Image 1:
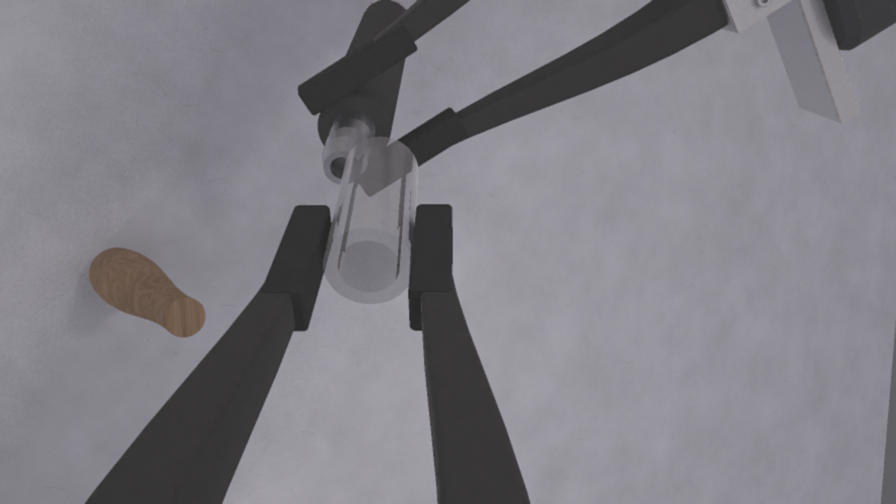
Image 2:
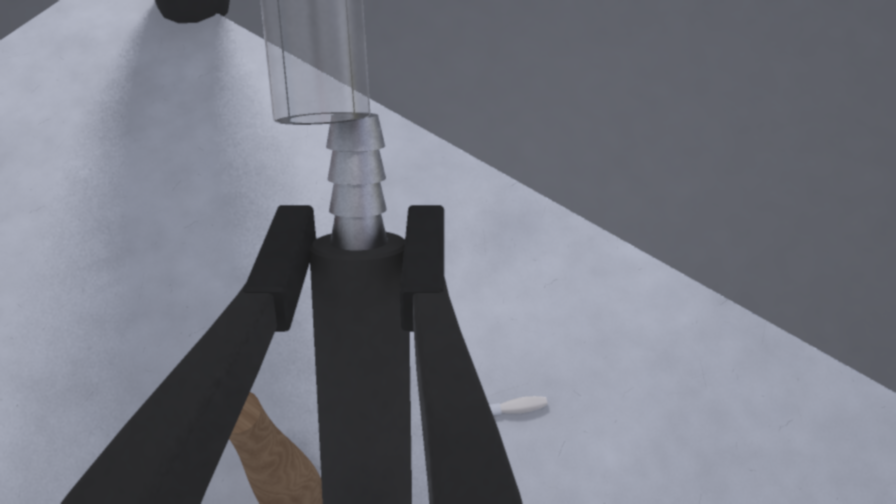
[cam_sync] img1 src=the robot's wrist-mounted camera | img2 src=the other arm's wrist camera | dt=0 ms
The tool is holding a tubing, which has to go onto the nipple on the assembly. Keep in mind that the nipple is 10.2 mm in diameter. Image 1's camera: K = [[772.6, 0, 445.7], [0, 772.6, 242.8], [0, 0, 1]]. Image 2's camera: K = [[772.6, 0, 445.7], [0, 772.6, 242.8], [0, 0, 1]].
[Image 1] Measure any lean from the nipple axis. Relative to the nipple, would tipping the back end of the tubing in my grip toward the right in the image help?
No

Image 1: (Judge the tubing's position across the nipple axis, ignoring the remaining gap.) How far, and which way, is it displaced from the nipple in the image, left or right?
8.2 mm right
